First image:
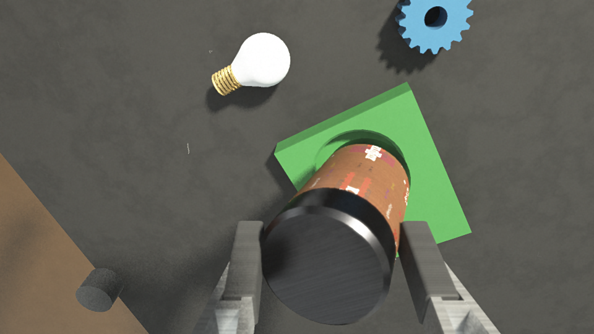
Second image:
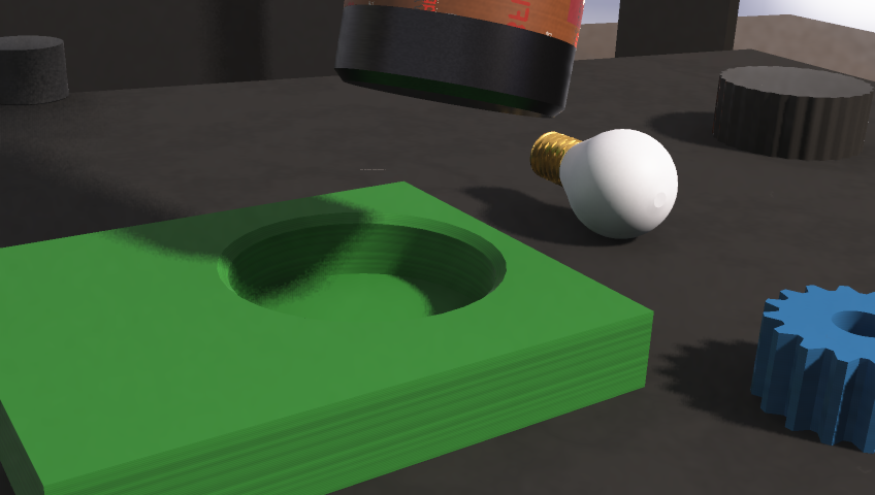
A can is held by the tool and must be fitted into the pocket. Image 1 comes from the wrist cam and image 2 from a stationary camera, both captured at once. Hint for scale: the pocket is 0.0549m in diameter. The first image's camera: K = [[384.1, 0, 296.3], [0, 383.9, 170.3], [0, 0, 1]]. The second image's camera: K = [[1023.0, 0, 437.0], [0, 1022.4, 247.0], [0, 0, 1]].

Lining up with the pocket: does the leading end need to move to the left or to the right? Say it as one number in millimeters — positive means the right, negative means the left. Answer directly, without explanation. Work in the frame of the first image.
-4.6

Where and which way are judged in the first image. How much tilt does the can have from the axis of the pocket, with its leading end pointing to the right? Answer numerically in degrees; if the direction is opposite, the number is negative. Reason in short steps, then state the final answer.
Leading end at x=367, y=178
50 mm back along its center line: x=346, y=219
If it were straight, that would be at x=375, y=239
The difference has a component of 26.5 px to the left
At about 2.42 px/mm, that's 26.5 / 2.42 = 11.0 mm
Its tail end leans asin(11.0 / 50) = 13° that way, so its leading end points to the right
=> 13

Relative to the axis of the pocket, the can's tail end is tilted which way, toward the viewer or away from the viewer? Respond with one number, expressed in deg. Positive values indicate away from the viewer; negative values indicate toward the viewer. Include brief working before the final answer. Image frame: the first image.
Leading end at x=367, y=178
50 mm back along its center line: x=346, y=219
If it were straight, that would be at x=375, y=239
The difference has a component of 19.3 px toward the viewer
At about 1.91 px/mm, that's 19.3 / 1.91 = 10.1 mm
Its tail end leans asin(10.1 / 50) = 12° that way, so its leading end points away from the viewer
=> -12

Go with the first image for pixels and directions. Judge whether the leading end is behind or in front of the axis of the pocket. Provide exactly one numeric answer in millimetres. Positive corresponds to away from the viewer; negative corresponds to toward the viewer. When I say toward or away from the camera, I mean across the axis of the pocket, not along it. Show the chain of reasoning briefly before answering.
The first image: leading end at x=367, y=178, pocket at x=358, y=172
The second image: leading end at x=447, y=99, pocket at x=363, y=260
Let g be the gap along the axis, d the offset away from the first image's camera, and s the offset to the right in the first image
s ≈ 4.6 mm
In the first image it looks 3.6 mm out along the axis: 0.5 g + 0.87 d - 0.02 s = 3.6
In the second image it looks 31.0 mm out along the axis: 0.93 g - 0.07 d - 0.37 s = 31.0
Solving: g = 34.0 mm, d = -15.3 mm
=> -15.3
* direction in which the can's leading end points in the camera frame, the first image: [0.34, -0.32, 0.89]
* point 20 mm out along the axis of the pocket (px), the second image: x=363, y=166
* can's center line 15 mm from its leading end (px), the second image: x=461, y=22
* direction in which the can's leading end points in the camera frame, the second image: [-0.17, 0.98, 0.10]
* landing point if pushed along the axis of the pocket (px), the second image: x=441, y=263
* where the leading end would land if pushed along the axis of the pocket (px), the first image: x=363, y=149

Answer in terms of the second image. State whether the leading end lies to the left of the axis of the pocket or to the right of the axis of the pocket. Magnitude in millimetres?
right, 16.1 mm
